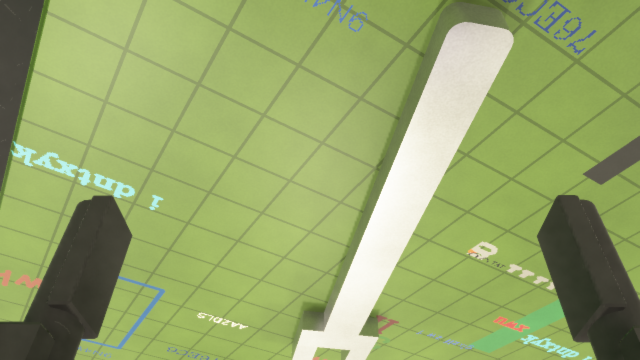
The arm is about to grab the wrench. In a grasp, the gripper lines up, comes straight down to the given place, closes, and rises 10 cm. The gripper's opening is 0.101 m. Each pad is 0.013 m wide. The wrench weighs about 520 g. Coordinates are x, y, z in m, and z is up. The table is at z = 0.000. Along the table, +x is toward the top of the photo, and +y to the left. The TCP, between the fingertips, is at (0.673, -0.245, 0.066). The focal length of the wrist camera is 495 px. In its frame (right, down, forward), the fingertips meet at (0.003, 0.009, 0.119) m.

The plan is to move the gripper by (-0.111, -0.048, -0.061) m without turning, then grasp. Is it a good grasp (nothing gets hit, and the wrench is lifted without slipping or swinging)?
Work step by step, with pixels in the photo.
Open fingertips: (323, 263) and (532, 264)
Their height above the table: 0.006 m
Way in: clear.
The fingers overlap it by 0.006 m from their tips.
Width at the pads: 0.020 m
Once gripped, the pads press on it head-on.
Weight: about 520 g
Center of mass: (368, 263), 0.000 m horizontally from the middle of where it's gripped
The pads can hold that.
Answer: Yes.

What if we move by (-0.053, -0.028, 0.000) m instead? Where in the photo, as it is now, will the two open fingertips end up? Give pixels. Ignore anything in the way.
(257, 321) and (577, 323)
